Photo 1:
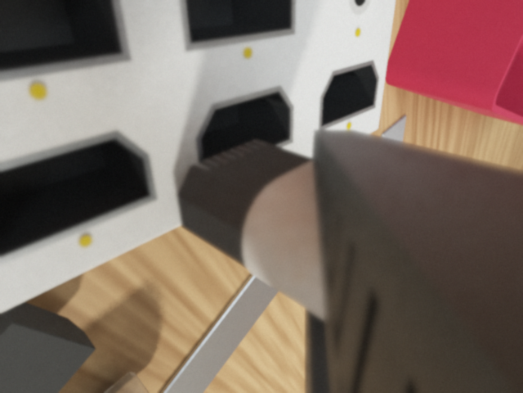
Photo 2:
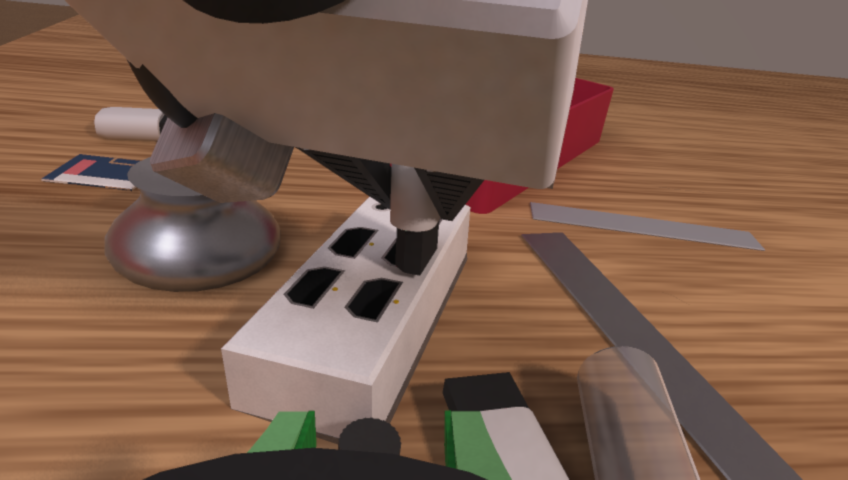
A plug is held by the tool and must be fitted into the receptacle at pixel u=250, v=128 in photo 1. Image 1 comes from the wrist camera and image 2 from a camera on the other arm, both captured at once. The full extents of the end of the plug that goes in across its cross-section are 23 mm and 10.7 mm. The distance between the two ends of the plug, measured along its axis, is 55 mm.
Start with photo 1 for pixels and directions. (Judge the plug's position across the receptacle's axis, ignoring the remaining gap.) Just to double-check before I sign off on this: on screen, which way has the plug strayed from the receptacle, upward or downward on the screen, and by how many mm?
Downward, 10 mm
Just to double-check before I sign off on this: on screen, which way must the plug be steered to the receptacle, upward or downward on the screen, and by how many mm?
Upward, 10 mm
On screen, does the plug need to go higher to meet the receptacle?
Yes
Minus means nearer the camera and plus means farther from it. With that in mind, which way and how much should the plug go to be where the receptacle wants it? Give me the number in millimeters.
+3 mm
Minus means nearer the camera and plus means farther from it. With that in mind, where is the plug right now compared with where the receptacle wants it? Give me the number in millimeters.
-3 mm
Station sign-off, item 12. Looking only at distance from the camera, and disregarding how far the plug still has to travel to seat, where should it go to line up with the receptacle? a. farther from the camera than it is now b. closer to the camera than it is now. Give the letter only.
a
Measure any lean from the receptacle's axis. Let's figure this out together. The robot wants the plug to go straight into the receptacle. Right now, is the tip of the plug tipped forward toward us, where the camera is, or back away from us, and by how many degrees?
Forward toward us, 2 degrees.
